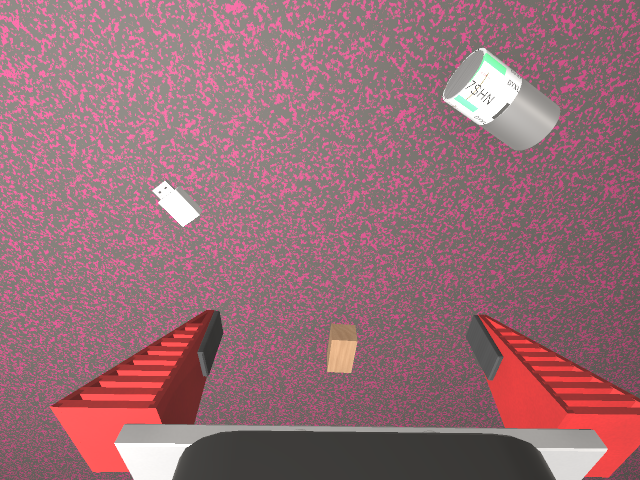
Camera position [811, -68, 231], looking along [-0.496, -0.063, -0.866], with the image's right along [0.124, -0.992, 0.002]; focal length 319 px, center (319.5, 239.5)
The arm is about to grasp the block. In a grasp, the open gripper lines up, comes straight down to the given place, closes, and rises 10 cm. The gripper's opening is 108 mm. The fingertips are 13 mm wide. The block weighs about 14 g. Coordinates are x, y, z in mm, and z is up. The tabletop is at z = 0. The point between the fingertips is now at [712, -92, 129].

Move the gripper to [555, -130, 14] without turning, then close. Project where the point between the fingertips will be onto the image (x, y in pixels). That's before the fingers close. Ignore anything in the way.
[349, 358]

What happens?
It's held firmly, and lifts cleanly.

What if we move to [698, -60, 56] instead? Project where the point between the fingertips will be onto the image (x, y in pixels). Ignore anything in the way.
[286, 253]

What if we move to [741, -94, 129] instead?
[363, 270]

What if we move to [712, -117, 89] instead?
[386, 274]

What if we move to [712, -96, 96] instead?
[350, 278]

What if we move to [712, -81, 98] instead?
[320, 278]

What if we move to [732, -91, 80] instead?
[344, 231]

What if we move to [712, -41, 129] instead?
[227, 312]

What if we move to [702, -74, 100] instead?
[306, 293]
